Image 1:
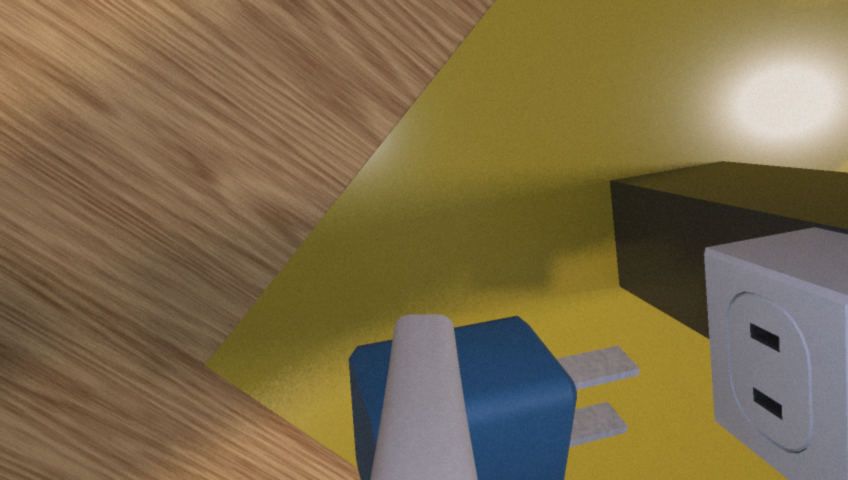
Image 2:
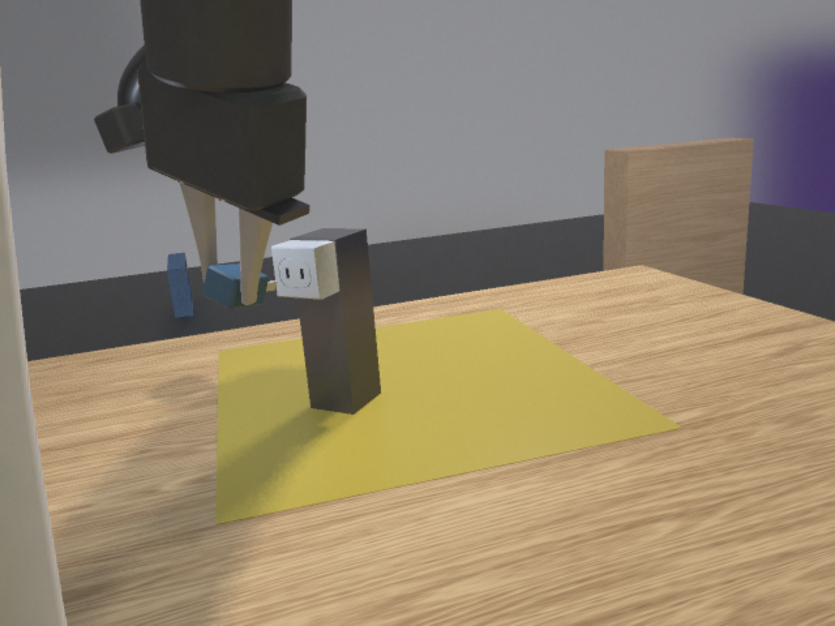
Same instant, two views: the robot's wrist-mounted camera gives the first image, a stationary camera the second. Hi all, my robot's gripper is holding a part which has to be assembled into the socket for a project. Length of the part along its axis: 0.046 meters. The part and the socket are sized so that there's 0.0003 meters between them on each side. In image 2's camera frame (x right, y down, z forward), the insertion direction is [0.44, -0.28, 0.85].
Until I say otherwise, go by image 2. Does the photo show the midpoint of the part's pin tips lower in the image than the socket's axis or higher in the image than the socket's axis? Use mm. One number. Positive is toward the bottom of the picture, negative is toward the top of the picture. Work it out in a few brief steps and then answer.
Leading end at (268, 282), socket at (294, 273)
Gap along the axis ≈ 26.5 mm
Pushed straight in, it lands at (292, 273)
Its miss has a component of 1.4 px toward the top of the picture
Scale that way ≈ 1.41 px/mm
Offset = 1.4 / 1.41 = 1.0 mm
Answer: -1.0
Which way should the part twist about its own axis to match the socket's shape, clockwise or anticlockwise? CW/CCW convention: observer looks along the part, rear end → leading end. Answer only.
Anticlockwise
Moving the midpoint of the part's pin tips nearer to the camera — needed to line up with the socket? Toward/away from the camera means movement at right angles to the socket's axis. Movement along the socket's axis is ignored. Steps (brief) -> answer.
Image 2: leading end at (268, 282), socket at (294, 273)
Image 1: leading end at (623, 388), socket at (765, 370)
Let g be the gap along the axis, d the offset away from image 2's camera, and s the offset downward in image 2
s ≈ -1.0 mm
In image 2 it looks 18.3 mm out along the axis: 0.63 g + 0.77 d = 18.3
In image 1 it looks 22.0 mm out along the axis: 0.86 g - 0.09 d + 0.51 s = 22.0
Solving: g = 26.4 mm, d = 2.2 mm
Answer: Yes
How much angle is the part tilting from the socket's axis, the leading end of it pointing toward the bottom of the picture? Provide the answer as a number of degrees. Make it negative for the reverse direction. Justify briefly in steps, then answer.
Leading end at (268, 282)
30 mm back along its center line: (236, 285)
If it were straight, that would be at (239, 293)
The difference has a component of 8.6 px toward the top of the picture
At about 1.57 px/mm, that's 8.6 / 1.57 = 5.5 mm
Its rear end leans asin(5.5 / 30) = 11° that way, so its leading end points toward the bottom of the picture
Answer: 11
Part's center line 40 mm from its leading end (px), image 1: (401, 441)
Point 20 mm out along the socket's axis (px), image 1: (659, 392)
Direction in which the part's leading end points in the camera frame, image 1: [0.95, -0.14, 0.27]
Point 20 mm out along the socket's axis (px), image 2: (277, 280)
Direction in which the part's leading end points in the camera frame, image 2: [0.50, -0.11, 0.86]
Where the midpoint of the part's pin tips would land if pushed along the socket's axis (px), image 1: (766, 359)
